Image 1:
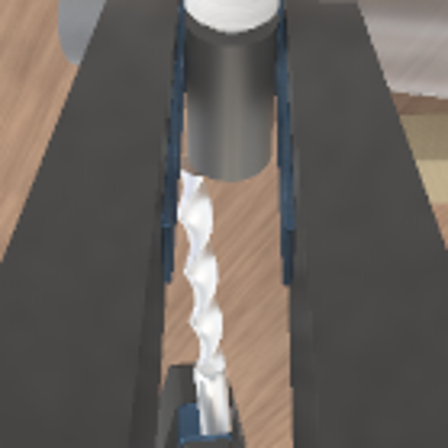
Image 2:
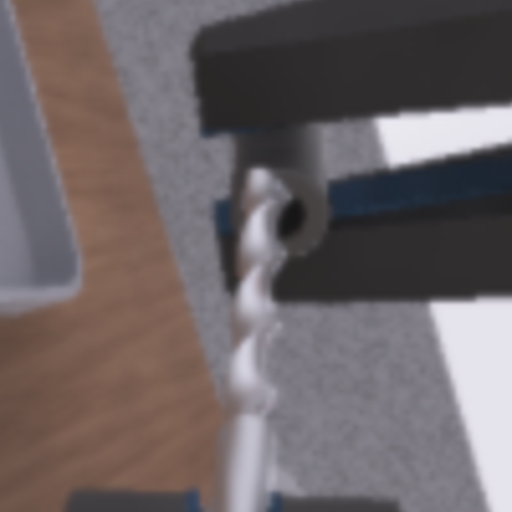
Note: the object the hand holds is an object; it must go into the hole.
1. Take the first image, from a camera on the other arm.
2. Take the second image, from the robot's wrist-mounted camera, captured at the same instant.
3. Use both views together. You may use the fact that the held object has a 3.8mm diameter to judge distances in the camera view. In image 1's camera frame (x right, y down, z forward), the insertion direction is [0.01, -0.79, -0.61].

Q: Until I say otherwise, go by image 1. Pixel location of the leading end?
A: (189, 166)

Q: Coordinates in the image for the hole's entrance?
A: (229, 154)

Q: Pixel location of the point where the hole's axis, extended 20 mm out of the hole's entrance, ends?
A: (227, 287)

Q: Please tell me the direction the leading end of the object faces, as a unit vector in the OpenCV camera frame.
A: [-0.05, -0.76, -0.64]

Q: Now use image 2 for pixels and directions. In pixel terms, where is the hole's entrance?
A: (279, 216)

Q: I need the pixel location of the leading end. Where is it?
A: (268, 184)

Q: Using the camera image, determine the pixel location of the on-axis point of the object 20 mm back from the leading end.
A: (257, 315)

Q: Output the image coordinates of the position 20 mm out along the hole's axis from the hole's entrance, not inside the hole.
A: (280, 332)

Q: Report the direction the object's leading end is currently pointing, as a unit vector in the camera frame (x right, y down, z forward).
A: [0.07, -0.63, 0.78]

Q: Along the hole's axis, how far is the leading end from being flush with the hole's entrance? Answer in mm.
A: 2.2 mm

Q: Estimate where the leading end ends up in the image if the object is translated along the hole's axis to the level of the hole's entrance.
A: (268, 173)

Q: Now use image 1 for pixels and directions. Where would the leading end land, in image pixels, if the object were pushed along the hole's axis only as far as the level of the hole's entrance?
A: (189, 150)

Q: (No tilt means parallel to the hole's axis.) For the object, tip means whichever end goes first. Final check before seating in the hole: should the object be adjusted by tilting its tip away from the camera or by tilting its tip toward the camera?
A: It should be adjusted by tilting its tip 3° away from the camera.

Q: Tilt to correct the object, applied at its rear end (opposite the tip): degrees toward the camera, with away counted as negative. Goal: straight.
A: 3°

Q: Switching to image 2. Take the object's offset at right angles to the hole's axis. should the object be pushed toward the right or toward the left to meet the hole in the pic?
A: toward the right

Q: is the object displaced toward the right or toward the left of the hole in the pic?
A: toward the left
